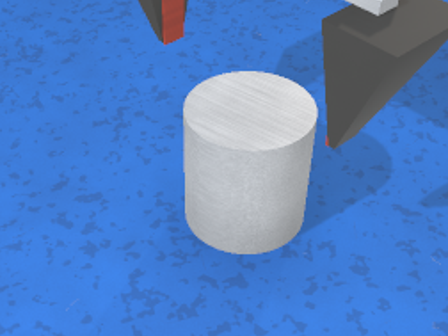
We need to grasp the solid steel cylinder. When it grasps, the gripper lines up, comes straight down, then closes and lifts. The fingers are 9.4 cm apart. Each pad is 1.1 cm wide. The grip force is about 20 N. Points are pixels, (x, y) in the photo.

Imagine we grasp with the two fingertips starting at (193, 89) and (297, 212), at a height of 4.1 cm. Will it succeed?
Yes.
